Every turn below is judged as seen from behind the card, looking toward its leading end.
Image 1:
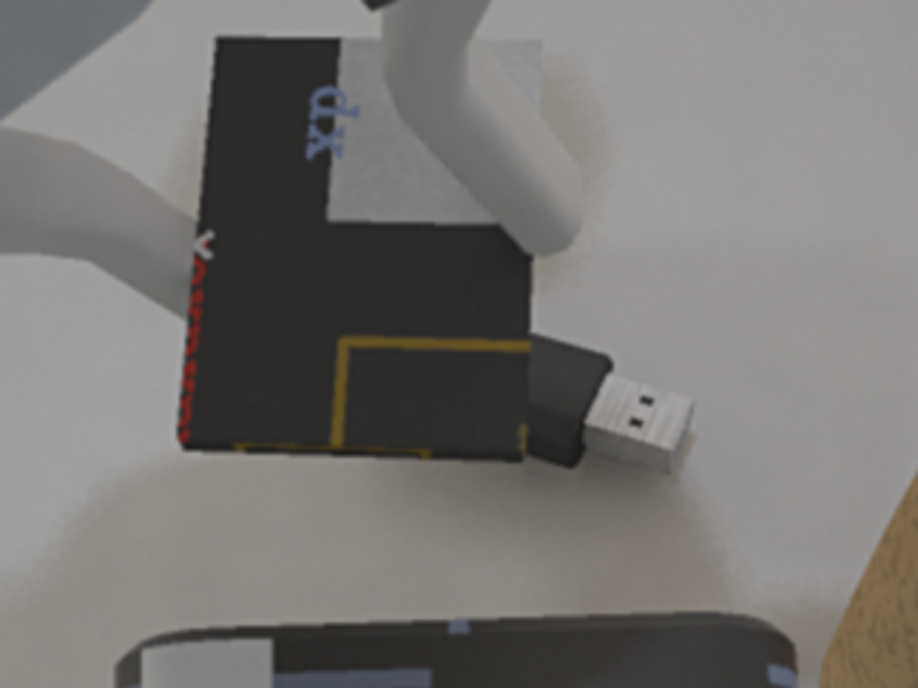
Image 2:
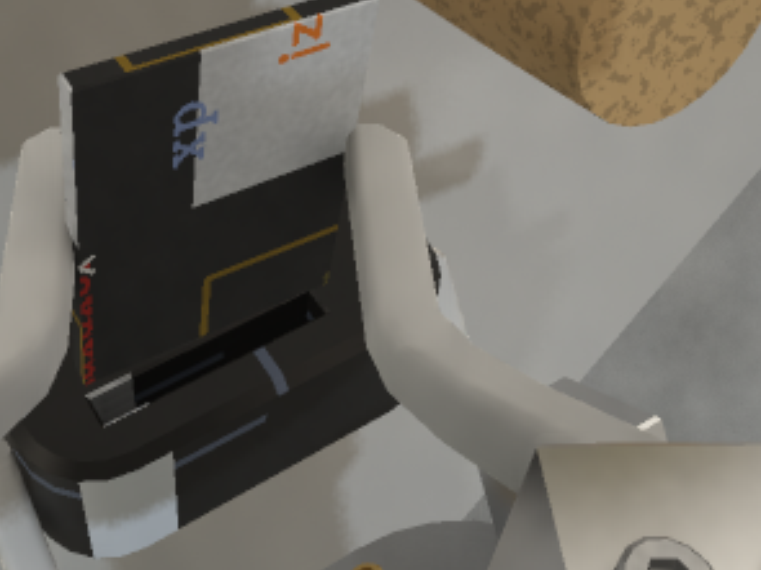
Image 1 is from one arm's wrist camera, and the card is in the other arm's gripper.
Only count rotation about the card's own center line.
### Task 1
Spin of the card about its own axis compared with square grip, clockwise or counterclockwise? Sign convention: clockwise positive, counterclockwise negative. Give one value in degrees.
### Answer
-29
